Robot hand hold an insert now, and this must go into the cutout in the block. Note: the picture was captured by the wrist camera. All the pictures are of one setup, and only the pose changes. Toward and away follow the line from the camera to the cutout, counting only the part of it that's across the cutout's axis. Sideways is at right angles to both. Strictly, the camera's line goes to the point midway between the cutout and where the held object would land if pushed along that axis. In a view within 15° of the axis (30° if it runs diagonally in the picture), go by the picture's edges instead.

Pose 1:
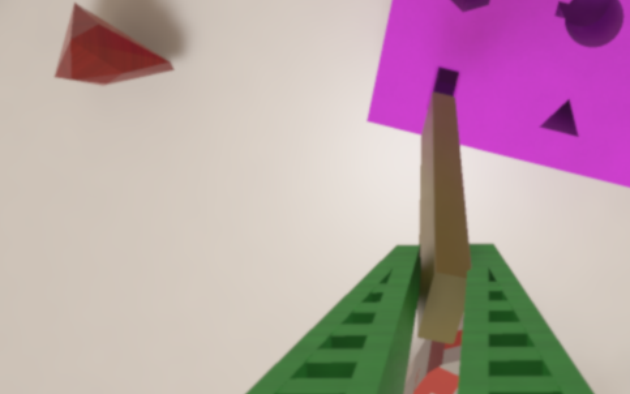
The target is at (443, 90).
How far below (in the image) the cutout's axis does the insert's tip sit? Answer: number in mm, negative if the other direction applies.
-2

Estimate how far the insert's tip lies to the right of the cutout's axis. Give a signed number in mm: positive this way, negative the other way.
1

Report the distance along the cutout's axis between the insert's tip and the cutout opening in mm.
Can't tell exactly from nearly end-on: probably 27 to 53 mm. A look from the side would settle it.

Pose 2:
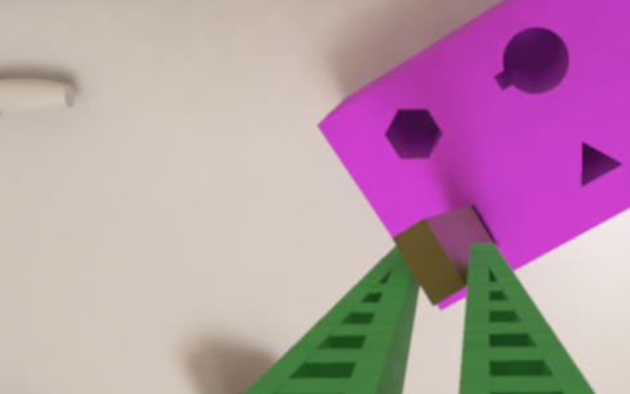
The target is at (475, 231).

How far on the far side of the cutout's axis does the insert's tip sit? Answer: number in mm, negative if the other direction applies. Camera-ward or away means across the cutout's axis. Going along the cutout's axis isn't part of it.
-1

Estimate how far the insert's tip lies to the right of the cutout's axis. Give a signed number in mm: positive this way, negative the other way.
-1

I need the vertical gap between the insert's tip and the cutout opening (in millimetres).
4 mm

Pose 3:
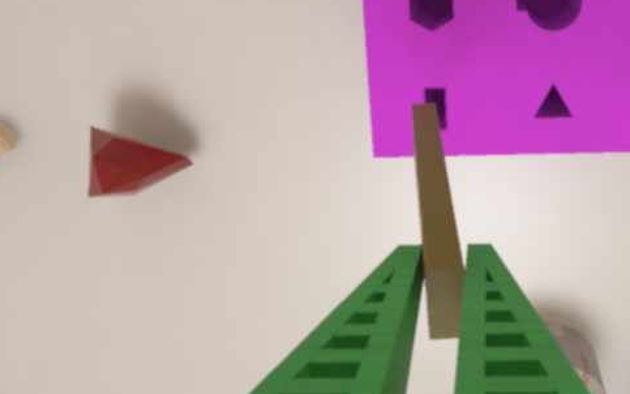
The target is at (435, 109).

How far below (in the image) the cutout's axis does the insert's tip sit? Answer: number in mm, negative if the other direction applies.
-5

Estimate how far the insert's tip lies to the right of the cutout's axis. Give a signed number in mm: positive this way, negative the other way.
0

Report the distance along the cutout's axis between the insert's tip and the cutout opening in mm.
Can't tell exactly from nearly end-on: probably 36 to 63 mm. A look from the side would settle it.

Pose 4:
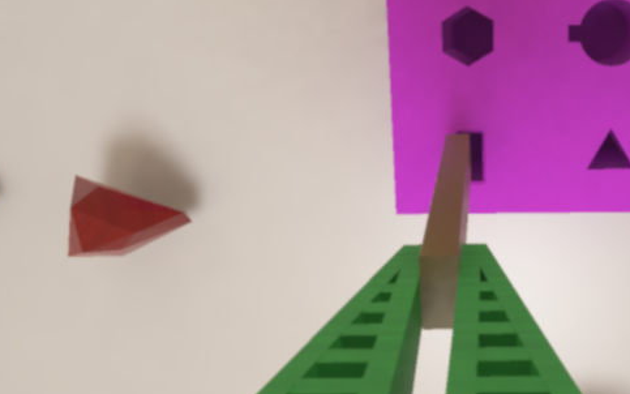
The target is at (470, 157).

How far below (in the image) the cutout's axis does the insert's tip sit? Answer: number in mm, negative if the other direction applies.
0

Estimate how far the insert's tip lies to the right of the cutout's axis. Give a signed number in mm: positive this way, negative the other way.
-3

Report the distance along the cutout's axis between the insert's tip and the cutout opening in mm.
Can't tell exactly from nearly end-on: probably 0 to 17 mm. A look from the side would settle it.

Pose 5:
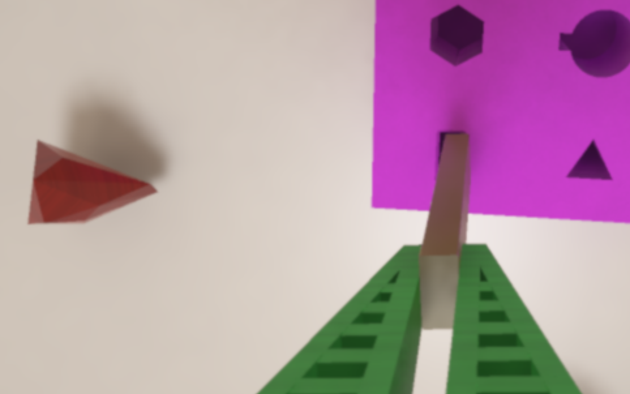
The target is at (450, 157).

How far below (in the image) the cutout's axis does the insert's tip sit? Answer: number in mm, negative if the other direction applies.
0

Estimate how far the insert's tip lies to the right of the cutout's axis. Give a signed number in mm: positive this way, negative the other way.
2

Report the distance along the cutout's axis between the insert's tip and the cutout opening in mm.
Can't tell exactly from nearly end-on: probably 0 to 15 mm. A look from the side would settle it.

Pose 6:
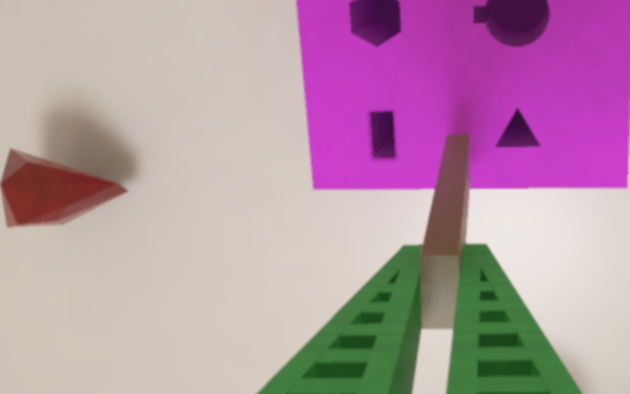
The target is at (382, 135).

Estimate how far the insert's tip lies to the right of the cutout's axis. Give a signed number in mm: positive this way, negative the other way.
21

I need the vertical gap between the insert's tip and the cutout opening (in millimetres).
8 mm

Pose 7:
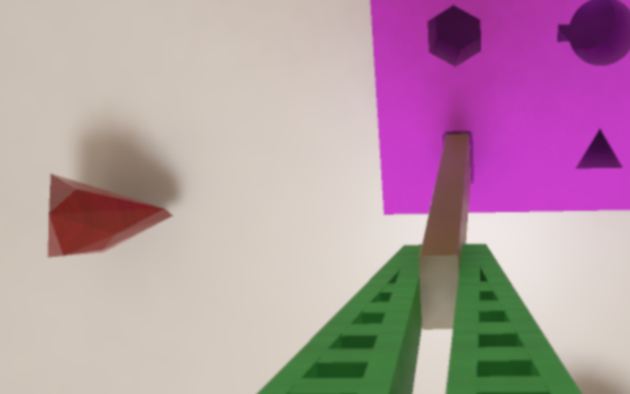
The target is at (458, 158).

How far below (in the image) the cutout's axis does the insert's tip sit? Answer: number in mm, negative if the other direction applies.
0

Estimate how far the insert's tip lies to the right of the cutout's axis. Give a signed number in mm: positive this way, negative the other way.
0

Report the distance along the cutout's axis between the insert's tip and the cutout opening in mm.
Can't tell exactly from nearly end-on: probably 0 to 15 mm. A look from the side would settle it.

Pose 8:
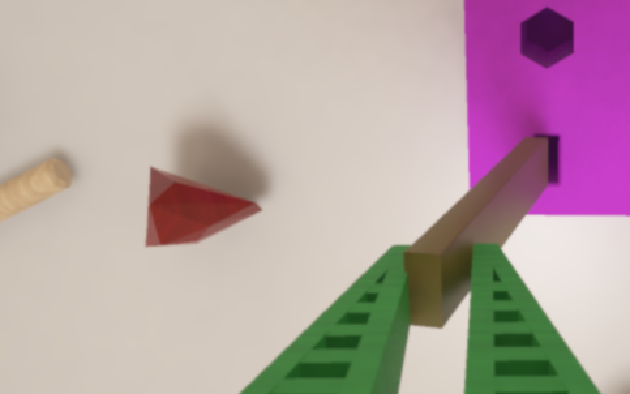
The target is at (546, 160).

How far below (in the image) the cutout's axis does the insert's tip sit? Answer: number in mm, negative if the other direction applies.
0

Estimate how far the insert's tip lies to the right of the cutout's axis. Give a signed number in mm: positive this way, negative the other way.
-3

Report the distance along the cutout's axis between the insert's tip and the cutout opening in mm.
Can't tell exactly from nearly end-on: probably 0 to 18 mm. A look from the side would settle it.
